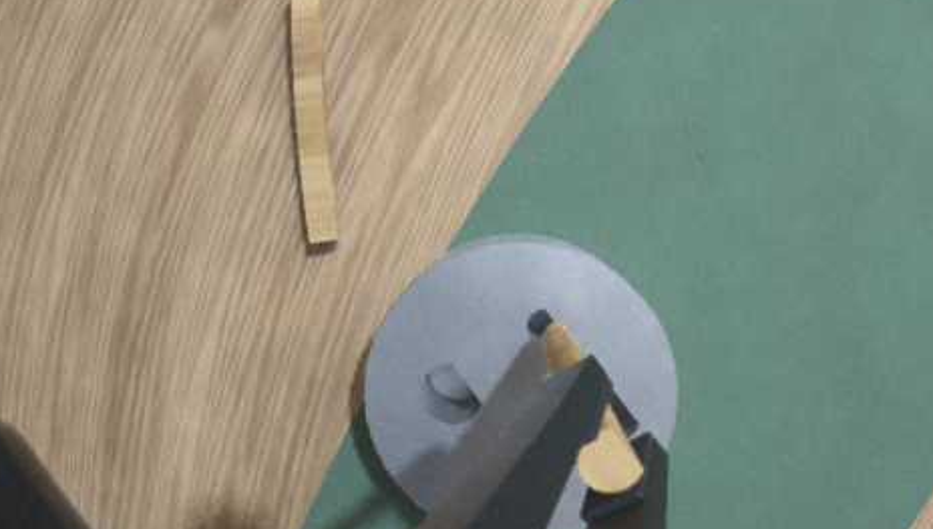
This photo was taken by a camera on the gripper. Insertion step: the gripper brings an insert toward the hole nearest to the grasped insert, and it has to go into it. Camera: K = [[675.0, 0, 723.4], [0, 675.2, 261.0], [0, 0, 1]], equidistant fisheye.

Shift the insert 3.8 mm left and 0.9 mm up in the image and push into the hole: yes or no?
Yes. It's already straight, so go ahead.

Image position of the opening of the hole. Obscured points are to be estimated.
(545, 327)

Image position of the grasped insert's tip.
(561, 340)

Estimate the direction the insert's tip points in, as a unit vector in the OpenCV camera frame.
[-0.32, -0.12, 0.94]

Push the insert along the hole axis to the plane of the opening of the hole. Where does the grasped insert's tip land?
(556, 329)

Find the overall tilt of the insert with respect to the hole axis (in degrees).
0
